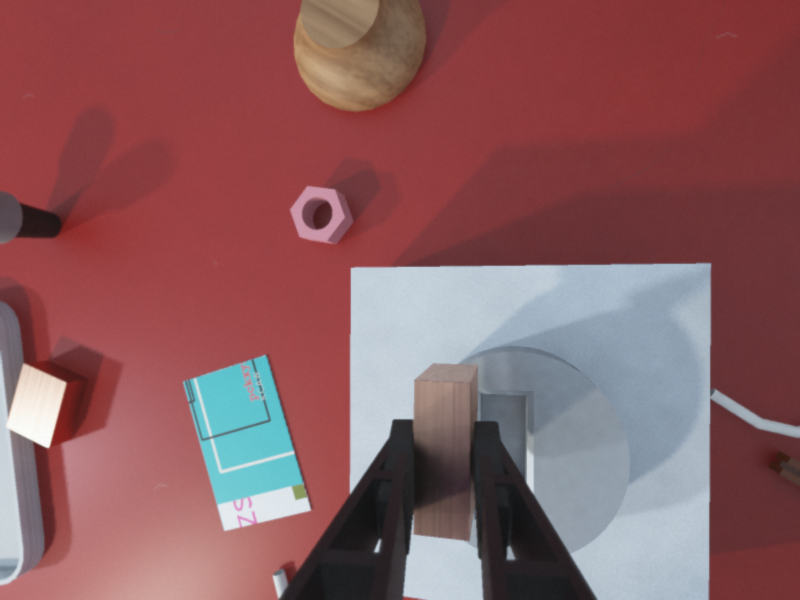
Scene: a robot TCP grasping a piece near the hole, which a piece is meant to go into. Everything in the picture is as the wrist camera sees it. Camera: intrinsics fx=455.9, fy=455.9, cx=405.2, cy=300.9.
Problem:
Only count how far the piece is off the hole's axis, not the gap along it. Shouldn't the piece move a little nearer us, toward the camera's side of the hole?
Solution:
No
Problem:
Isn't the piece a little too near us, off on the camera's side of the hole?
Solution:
Yes
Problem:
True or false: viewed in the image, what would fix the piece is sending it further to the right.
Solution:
True
